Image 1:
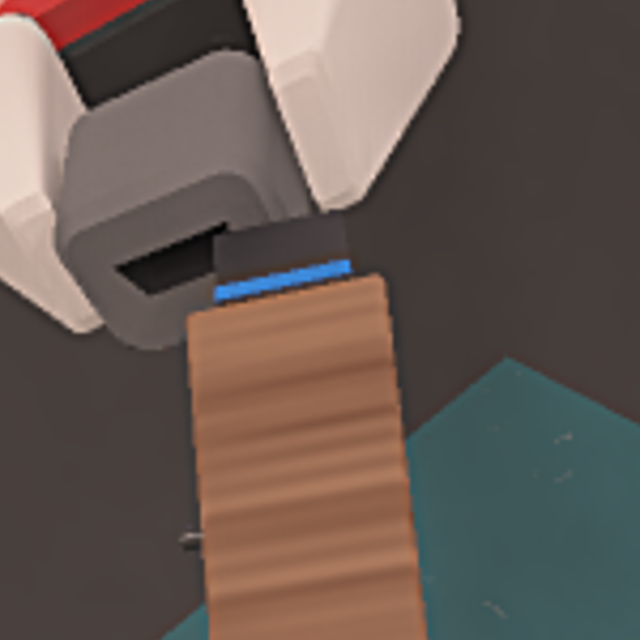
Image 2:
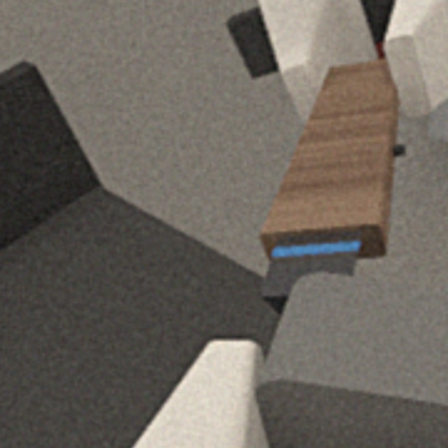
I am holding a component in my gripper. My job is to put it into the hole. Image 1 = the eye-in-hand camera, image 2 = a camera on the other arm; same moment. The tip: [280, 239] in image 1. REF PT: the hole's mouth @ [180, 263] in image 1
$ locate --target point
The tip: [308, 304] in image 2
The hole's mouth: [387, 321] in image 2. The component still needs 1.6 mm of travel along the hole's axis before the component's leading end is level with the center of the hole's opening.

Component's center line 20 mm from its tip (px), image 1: [294, 376]
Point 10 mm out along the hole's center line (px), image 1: [175, 328]
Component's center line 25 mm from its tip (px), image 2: [334, 197]
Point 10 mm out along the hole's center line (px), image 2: [398, 272]
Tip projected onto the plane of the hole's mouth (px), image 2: [305, 313]
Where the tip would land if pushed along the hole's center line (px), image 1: [280, 229]

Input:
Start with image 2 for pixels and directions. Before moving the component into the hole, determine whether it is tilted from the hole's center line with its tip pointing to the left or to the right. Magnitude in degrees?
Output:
4° right

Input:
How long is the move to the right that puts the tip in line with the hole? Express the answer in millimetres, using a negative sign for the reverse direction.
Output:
+11.1

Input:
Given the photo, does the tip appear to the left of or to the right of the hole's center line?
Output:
Left

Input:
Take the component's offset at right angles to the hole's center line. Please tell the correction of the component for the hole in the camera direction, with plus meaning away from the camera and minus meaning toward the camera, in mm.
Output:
-2.8 mm

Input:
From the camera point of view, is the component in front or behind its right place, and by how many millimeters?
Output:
Behind, 2.8 mm

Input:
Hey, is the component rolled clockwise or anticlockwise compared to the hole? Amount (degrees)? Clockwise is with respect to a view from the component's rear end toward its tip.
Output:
12° clockwise

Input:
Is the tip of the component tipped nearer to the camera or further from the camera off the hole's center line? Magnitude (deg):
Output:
1° nearer

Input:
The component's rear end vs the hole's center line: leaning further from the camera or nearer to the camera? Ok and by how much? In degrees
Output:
1° further
